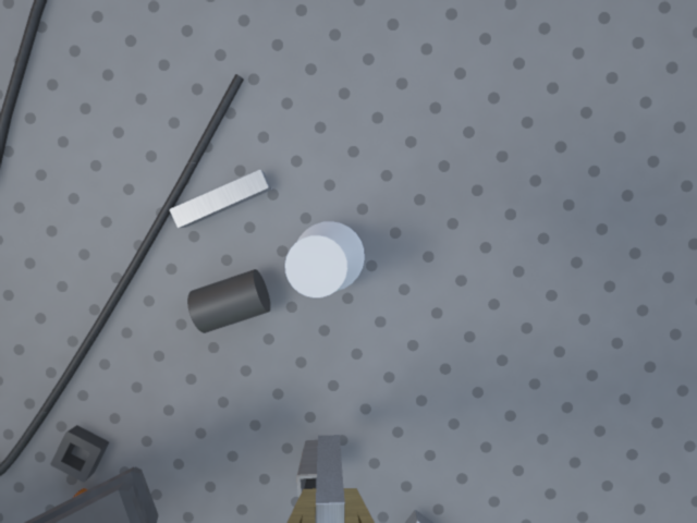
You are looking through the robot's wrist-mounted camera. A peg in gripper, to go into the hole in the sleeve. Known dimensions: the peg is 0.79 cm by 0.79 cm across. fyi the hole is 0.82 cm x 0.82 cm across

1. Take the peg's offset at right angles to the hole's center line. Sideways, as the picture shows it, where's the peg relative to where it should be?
Too far right
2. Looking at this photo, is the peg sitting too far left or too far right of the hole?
It's sitting too far right.
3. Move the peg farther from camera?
Yes
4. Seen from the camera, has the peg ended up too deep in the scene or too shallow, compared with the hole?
Too shallow
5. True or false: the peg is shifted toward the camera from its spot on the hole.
True
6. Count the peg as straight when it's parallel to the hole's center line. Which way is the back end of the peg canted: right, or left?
It's canted right.
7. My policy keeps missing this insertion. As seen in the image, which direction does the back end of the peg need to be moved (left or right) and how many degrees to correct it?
Left, 4 degrees
